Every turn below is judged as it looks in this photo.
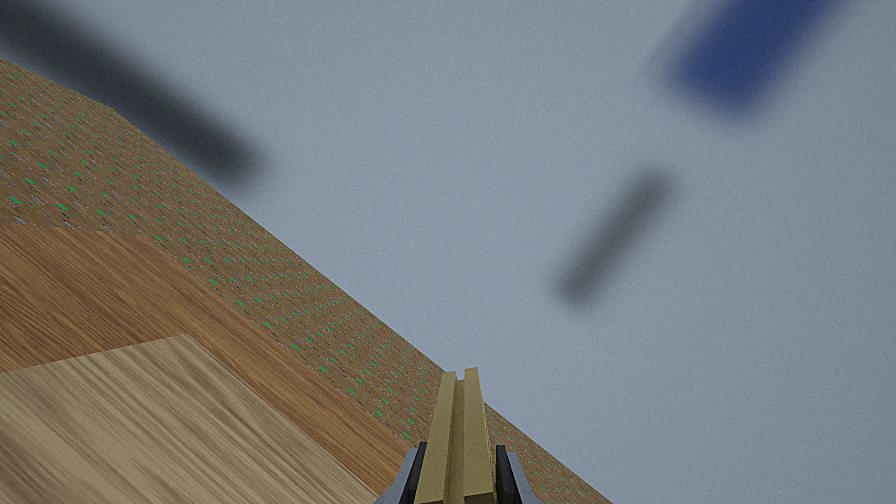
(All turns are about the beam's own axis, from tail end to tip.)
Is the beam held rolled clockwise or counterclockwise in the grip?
counterclockwise
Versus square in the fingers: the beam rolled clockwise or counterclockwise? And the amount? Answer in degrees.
counterclockwise, 12°
